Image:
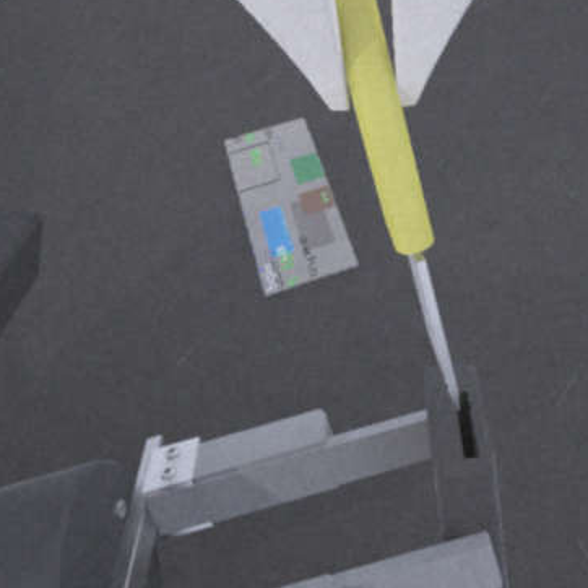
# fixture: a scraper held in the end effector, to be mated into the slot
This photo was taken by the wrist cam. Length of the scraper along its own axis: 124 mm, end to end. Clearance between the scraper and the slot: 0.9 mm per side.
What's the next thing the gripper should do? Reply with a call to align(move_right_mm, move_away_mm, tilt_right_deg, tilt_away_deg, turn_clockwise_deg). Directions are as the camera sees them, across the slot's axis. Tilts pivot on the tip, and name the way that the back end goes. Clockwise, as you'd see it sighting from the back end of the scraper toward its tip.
align(3.3, -5.5, 5, 6, 9)
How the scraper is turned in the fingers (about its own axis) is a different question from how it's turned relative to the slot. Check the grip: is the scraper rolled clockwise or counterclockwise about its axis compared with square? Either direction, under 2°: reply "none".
counterclockwise
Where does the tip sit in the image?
[448, 383]
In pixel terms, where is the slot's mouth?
[466, 423]
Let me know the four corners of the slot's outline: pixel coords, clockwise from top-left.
[453, 392], [467, 391], [479, 457], [464, 458]
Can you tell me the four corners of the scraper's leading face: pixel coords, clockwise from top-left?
[438, 360], [441, 359], [460, 409], [456, 410]
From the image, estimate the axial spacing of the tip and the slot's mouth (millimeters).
8.4
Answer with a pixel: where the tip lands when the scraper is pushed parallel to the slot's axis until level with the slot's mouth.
[451, 408]
